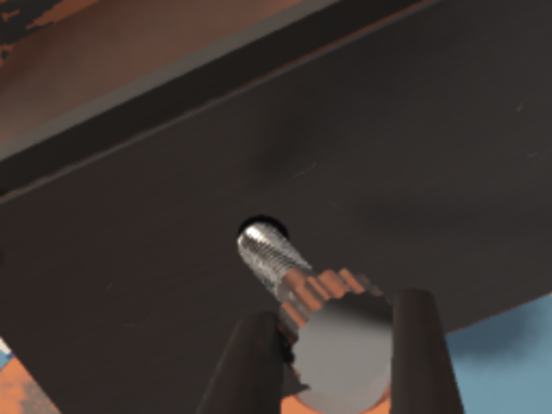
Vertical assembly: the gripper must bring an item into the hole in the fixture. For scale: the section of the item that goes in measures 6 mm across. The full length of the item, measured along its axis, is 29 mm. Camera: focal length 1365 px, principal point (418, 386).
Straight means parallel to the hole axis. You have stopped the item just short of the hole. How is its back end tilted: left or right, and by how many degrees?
Right, 25°
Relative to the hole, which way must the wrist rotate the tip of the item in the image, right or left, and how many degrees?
Right, 25 degrees
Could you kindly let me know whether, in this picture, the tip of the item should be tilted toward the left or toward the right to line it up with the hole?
The tip should be tilted toward the right.
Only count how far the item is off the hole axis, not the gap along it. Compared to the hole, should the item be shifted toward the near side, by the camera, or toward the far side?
Toward the far side, 5.5 mm.
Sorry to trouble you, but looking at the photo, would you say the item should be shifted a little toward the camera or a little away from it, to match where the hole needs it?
away
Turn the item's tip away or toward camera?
toward
